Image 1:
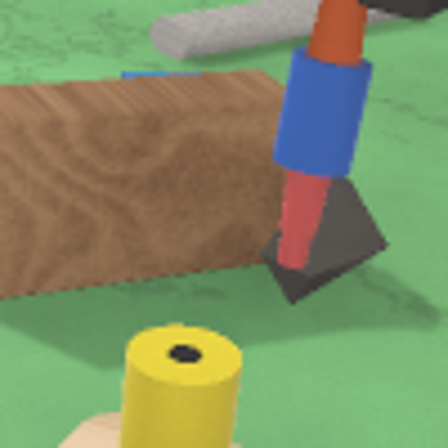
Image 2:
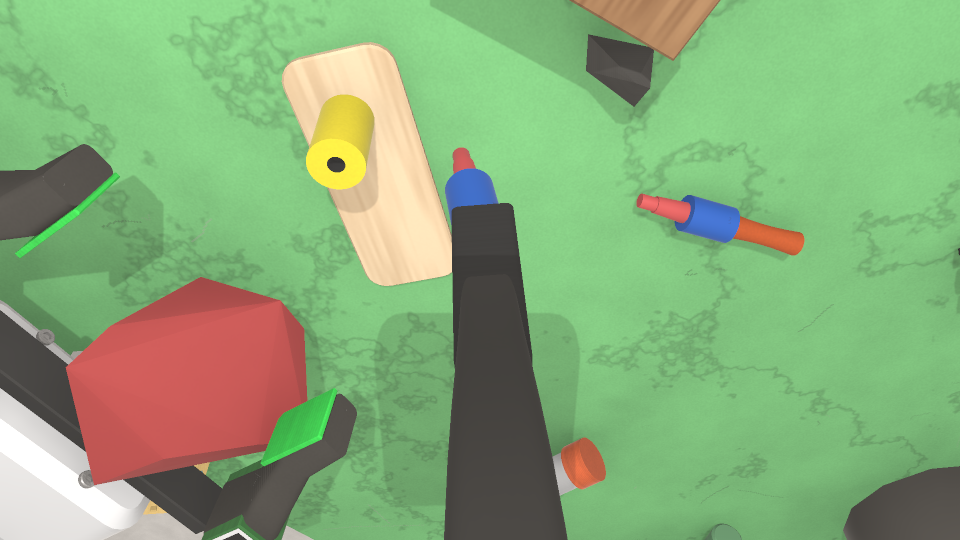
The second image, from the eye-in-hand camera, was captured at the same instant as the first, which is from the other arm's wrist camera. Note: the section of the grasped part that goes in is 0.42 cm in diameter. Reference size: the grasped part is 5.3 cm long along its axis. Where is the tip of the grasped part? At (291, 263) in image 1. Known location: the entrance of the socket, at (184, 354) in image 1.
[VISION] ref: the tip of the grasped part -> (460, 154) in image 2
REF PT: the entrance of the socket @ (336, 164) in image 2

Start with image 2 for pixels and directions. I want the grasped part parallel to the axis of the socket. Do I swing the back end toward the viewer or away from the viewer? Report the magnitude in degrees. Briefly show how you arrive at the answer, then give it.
Leading end at (460, 154)
10 mm back along its center line: (466, 177)
If it were straight, that would be at (460, 177)
The difference has a component of 1.0 px toward the viewer
At about 3.69 px/mm, that's 1.0 / 3.69 = 0.3 mm
Its back end leans asin(0.3 / 10) = 2° that way, so its leading end points away from the viewer
Answer: away, 2°

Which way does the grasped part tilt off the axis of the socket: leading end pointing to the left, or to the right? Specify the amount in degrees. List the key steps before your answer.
Leading end at (460, 154)
10 mm back along its center line: (466, 177)
If it were straight, that would be at (460, 177)
The difference has a component of 5.4 px to the right
At about 4.36 px/mm, that's 5.4 / 4.36 = 1.2 mm
Its back end leans asin(1.2 / 10) = 7° that way, so its leading end points to the left
Answer: left, 7°

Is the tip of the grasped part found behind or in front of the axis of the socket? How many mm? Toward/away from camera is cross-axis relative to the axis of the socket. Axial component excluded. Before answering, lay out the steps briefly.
Image 2: leading end at (460, 154), socket at (336, 164)
Image 1: leading end at (291, 263), socket at (184, 354)
Let g be the gap along the axis, d the offset away from image 2's camera, and s the offset to the right in image 2
s ≈ 29.2 mm
In image 2 it looks -10.1 mm out along the axis: 0.56 g + 0.82 d - 0.12 s = -10.1
In image 1 it looks 14.3 mm out along the axis: 0.86 g - 0.34 d + 0.37 s = 14.3
Solving: g = 0.7 mm, d = -8.5 mm
Answer: in front, 8.5 mm
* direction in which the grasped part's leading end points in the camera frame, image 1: [-0.17, 0.91, 0.38]
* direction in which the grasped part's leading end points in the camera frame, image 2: [-0.15, -0.65, 0.75]
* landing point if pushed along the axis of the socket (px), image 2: (460, 152)
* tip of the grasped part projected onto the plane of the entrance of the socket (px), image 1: (290, 267)

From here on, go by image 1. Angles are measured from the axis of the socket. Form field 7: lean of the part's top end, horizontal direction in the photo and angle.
Right, 3°

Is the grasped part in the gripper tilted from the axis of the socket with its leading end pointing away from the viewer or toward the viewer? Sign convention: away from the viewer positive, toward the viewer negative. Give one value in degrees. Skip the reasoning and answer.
-6

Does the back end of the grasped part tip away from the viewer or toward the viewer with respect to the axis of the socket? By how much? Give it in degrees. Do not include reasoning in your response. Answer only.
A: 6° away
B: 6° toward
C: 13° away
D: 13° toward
A
